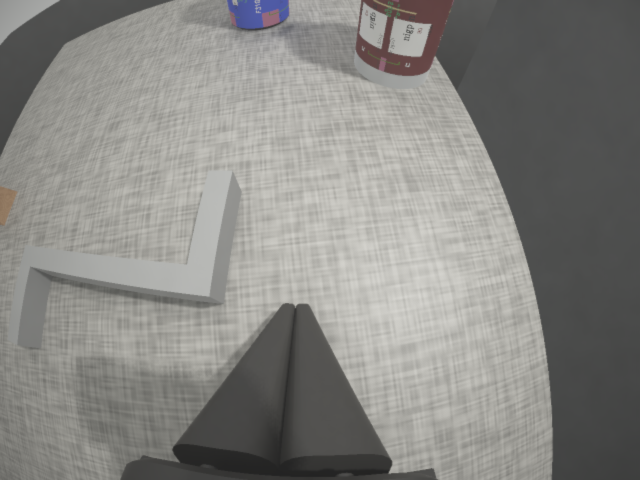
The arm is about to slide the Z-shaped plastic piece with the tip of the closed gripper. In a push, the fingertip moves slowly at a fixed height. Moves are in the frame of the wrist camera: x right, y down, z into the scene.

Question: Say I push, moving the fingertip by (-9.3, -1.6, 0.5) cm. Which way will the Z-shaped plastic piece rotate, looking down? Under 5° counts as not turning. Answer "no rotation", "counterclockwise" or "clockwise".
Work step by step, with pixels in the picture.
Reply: The push goes from (296, 315) to (142, 278).
In the picture, it goes mostly left.
The center of mass is at (103, 271).
The push's line passes through the center of mass.
Pushing left, through the center of mass, slides it with almost no turn.
Answer: no rotation

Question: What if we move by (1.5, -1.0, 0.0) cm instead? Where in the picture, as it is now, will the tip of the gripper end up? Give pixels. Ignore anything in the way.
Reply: (324, 297)

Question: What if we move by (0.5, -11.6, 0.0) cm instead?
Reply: (307, 99)
